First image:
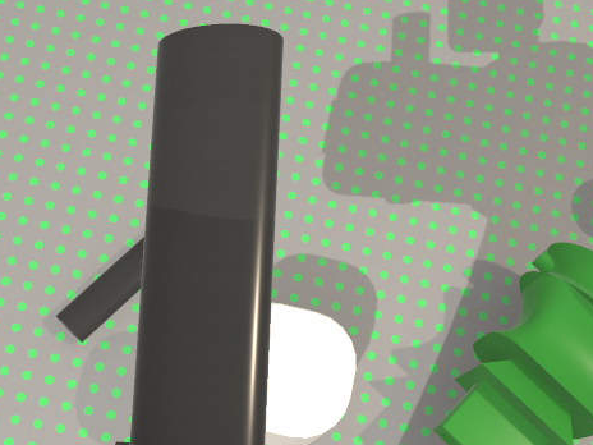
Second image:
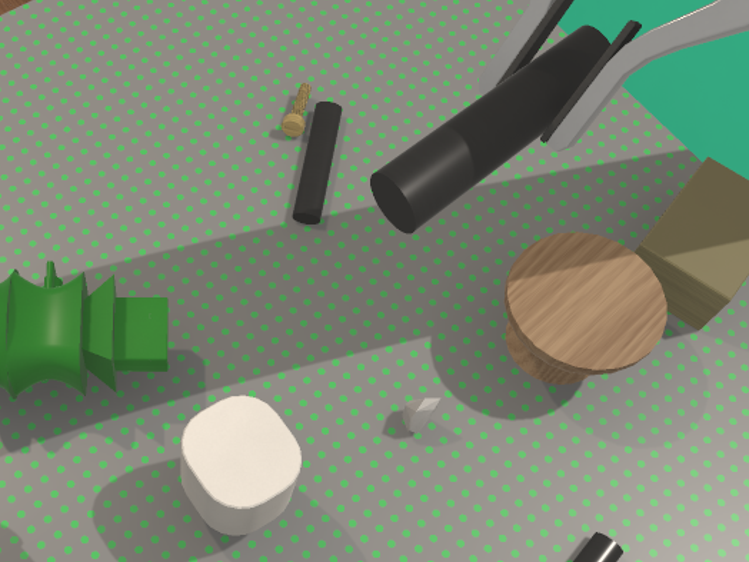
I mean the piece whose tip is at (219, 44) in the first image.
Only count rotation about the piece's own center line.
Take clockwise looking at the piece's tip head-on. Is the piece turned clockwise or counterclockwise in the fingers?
Clockwise

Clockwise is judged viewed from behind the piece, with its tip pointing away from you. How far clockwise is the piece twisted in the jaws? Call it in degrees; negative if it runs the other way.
-22.1

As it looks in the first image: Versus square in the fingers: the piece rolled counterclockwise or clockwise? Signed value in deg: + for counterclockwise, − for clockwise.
22.1

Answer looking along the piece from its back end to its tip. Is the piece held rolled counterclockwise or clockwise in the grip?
Counterclockwise
